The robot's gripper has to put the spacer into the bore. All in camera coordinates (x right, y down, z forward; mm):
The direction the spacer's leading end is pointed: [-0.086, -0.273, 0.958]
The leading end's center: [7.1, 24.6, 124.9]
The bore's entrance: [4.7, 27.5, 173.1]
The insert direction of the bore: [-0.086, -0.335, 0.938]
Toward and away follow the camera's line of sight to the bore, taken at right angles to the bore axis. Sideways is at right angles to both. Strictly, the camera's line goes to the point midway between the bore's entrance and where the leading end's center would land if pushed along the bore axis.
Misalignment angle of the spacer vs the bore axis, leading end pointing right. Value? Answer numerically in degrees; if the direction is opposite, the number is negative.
-1

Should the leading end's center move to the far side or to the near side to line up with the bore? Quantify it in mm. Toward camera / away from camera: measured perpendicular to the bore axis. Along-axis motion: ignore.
far side, 18.7 mm

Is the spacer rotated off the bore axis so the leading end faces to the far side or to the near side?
far side
